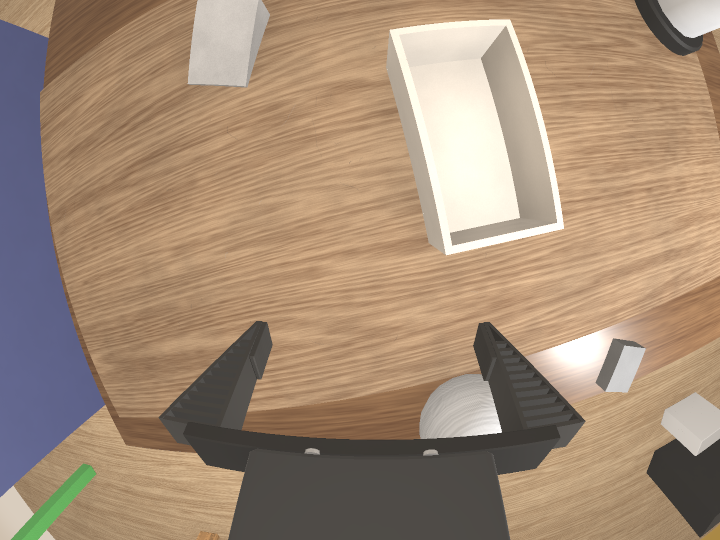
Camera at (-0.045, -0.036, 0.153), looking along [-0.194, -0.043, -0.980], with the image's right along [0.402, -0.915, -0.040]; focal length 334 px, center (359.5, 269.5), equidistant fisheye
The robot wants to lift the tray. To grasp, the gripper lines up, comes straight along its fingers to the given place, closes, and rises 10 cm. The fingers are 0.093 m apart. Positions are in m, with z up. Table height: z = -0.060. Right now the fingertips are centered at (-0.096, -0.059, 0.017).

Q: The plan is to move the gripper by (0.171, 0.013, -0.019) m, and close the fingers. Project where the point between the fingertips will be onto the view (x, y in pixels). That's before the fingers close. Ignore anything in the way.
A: (482, 12)

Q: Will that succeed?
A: No.
